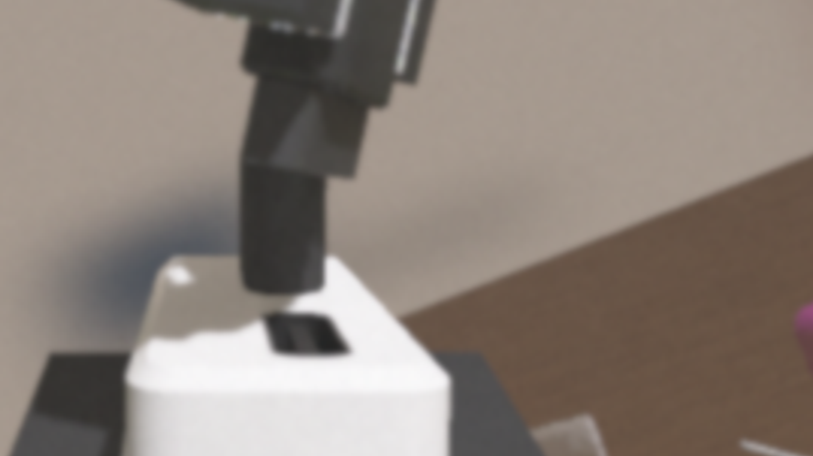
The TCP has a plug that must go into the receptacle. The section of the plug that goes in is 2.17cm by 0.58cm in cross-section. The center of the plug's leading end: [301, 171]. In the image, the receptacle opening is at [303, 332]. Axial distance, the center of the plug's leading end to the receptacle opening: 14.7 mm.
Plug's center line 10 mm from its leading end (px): [325, 57]
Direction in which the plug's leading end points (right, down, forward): [-0.21, 0.98, 0.08]
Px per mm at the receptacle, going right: 11.1
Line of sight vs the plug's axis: 89°
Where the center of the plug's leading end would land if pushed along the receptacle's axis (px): [299, 337]
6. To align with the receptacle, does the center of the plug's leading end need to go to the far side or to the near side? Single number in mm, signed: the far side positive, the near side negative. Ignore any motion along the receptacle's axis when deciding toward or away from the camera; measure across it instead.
2.3
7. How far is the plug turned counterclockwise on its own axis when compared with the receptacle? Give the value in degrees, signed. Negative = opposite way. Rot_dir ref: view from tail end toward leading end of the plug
-20
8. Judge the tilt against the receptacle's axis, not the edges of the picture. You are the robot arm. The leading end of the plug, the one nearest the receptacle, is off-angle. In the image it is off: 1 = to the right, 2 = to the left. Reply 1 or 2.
2
